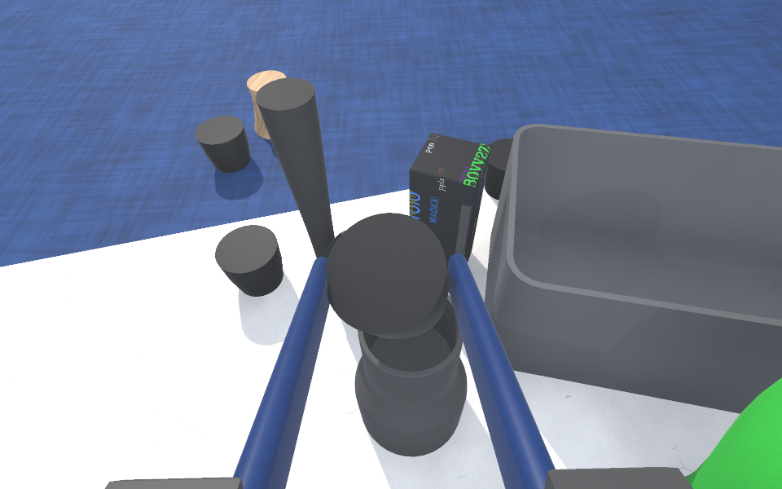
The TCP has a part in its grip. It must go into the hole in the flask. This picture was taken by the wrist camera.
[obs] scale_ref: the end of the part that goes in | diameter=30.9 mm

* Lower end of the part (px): [406, 296]
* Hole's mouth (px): [410, 324]
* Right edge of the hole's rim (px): [459, 324]
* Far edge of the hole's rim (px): [410, 284]
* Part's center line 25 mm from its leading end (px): [386, 273]
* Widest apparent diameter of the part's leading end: 81 px
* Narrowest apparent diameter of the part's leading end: 77 px
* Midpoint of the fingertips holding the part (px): [390, 274]
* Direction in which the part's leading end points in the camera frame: [0.24, 0.35, 0.90]
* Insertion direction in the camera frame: [0.04, 0.62, 0.78]
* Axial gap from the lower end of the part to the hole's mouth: 9 mm
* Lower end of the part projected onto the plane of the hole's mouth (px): [406, 310]
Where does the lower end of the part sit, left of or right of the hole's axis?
Left
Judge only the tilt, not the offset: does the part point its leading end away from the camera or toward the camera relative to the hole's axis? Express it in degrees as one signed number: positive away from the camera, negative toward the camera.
17
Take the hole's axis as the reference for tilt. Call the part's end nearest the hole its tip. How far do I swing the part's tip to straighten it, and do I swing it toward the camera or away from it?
17°, toward the camera
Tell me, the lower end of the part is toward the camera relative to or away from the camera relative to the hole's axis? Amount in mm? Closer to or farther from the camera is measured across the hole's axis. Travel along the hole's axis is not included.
Away, 5 mm
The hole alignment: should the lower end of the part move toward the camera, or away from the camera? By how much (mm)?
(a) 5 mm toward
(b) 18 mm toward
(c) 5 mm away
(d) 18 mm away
a
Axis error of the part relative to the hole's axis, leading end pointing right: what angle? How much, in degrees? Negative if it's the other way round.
12
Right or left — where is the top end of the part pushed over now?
It is pushed over to the left.
